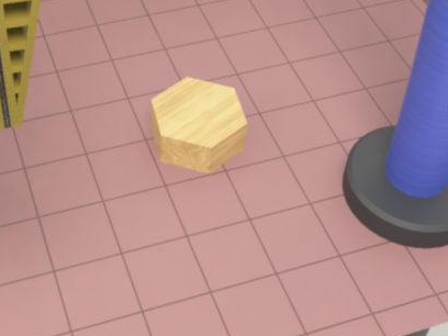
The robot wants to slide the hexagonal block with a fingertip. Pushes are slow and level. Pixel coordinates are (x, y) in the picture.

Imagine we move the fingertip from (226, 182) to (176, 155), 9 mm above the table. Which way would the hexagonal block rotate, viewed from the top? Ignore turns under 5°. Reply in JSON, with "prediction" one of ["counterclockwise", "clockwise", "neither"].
{"prediction": "clockwise"}
